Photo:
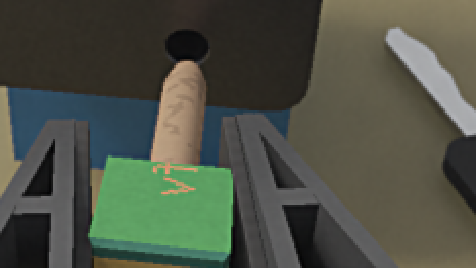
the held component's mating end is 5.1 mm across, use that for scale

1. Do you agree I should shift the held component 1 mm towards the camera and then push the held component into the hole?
Not yet. Swing the held component's rear end 6.9 degrees away from the camera, pivoting on its tip. Then make that move, and push it straight in.
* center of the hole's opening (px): (186, 48)
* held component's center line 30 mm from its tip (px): (162, 250)
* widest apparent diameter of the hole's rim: 44 px
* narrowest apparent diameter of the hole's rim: 34 px
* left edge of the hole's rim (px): (165, 45)
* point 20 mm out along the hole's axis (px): (170, 164)
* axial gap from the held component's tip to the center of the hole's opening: 4 mm
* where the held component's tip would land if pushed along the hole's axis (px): (189, 55)
